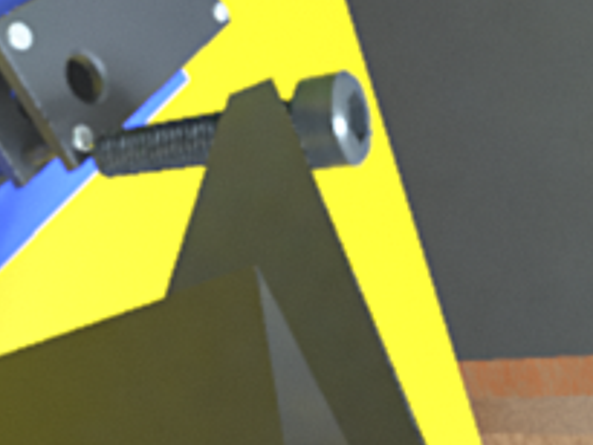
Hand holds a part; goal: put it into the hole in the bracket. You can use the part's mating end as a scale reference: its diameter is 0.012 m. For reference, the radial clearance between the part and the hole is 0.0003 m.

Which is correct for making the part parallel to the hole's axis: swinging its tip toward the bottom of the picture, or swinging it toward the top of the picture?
Down
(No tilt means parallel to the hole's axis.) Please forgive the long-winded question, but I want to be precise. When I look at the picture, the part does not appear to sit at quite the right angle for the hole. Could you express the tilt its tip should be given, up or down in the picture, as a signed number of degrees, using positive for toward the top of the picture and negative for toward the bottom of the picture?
-7.7°
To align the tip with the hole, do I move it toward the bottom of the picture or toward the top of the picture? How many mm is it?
19.1 mm up
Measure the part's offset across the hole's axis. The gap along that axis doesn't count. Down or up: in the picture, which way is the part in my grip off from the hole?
down
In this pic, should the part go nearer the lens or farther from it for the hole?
Farther
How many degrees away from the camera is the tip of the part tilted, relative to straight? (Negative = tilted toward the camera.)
-3.8°
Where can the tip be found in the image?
(105, 154)
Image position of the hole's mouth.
(87, 76)
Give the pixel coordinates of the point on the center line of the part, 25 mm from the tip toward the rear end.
(196, 141)
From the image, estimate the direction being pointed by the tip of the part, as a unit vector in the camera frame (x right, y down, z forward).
[-0.83, 0.13, 0.55]
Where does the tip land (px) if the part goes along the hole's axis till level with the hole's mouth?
(92, 159)
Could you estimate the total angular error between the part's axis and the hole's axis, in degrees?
8.5
